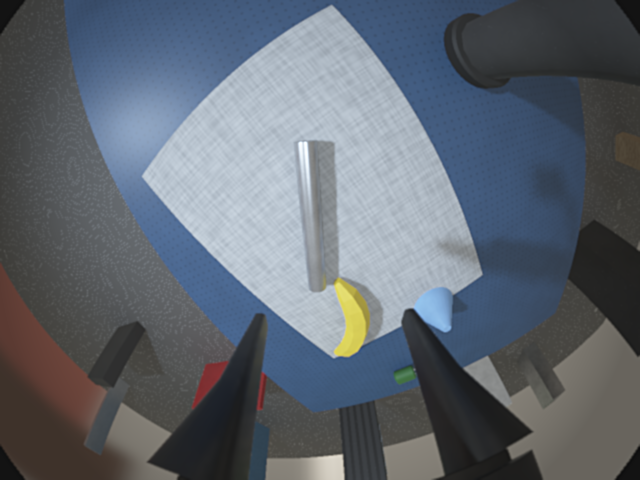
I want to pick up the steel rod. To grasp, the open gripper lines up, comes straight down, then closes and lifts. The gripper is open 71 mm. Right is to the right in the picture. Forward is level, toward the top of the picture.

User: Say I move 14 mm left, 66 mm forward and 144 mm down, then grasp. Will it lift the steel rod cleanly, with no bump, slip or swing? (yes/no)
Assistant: no
